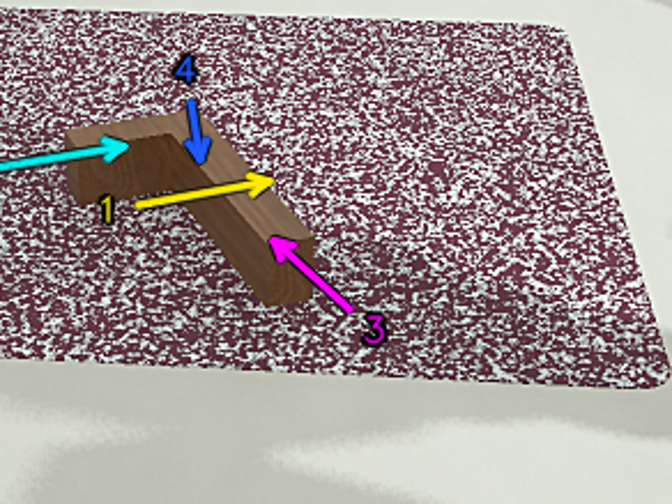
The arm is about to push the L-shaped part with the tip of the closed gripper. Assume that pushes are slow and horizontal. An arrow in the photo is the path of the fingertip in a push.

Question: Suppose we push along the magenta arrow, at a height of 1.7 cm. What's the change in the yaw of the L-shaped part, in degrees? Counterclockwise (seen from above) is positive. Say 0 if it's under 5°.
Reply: 0
